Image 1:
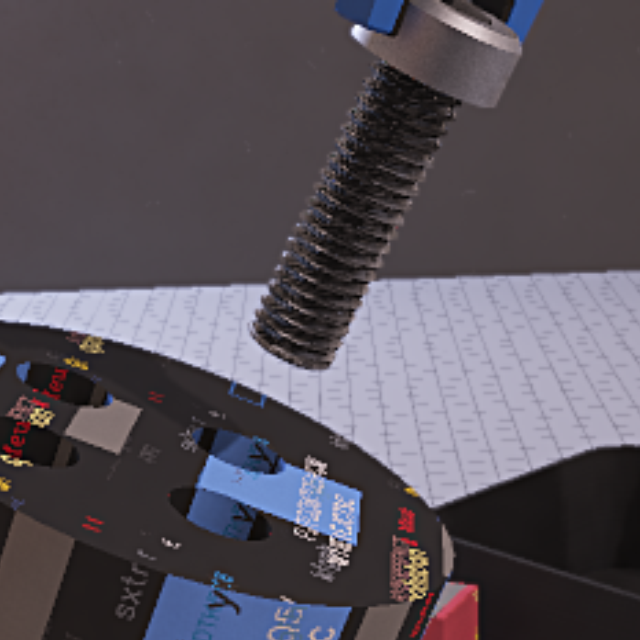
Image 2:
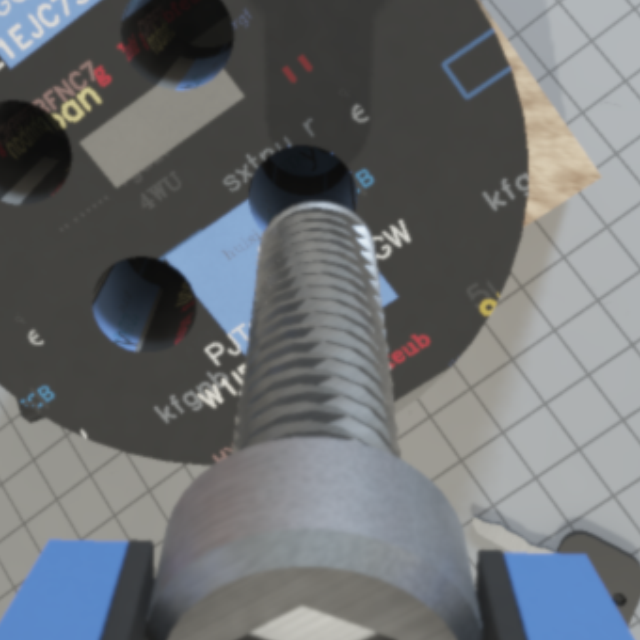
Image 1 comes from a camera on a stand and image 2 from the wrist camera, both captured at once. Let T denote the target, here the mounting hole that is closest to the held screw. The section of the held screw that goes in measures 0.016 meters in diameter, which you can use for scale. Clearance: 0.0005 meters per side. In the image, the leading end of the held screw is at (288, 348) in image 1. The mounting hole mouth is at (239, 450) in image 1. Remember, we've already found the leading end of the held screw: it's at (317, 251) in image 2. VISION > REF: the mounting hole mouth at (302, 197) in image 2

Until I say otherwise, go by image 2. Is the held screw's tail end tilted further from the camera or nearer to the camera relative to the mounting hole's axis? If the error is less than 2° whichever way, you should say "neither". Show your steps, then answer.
If it were straight, the held screw would be seen about 24° from end-on
It's seen about 30° from end-on
Its tail end leans 30 - 24 = 6° further from the camera, so its tip points nearer to the camera
Answer: further
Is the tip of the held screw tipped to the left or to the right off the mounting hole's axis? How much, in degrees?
0°
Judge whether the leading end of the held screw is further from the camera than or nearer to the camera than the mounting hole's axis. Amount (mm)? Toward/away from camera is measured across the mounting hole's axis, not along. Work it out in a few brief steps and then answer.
Image 2: tip at (317, 251), mounting hole at (302, 197)
Image 1: tip at (288, 348), mounting hole at (239, 450)
Let g be the gap along the axis, d the offset away from image 2's camera, and s the offset to the right in image 2
s ≈ 2.4 mm
In image 2 it looks 7.1 mm out along the axis: 0.35 g + 0.94 d - 0.02 s = 7.1
In image 1 it looks 18.9 mm out along the axis: 0.95 g - 0.19 d + 0.25 s = 18.9
Solving: g = 19.3 mm, d = 0.4 mm
Answer: further, 0.4 mm
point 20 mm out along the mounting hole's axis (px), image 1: (279, 343)
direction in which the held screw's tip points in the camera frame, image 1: [-0.43, 0.78, 0.46]
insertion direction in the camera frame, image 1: [-0.35, 0.84, 0.41]
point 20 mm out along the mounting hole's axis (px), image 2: (299, 249)
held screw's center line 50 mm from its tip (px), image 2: (314, 561)
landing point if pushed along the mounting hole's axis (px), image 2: (318, 200)
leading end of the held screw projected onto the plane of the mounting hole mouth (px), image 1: (250, 451)
